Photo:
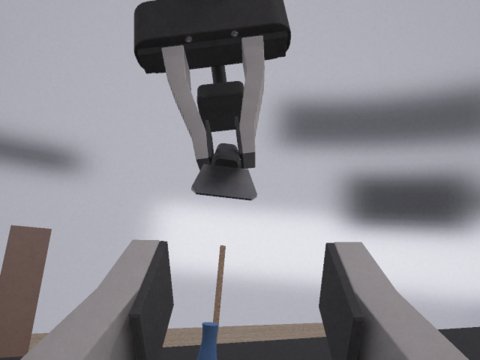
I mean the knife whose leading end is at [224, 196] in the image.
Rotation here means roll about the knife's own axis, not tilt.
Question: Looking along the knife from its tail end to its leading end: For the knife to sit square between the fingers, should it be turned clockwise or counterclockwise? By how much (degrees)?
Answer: 14.1° clockwise
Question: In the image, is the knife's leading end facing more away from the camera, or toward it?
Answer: toward
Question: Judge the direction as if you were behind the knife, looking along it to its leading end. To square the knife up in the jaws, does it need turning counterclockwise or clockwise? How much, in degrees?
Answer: 14.1° clockwise
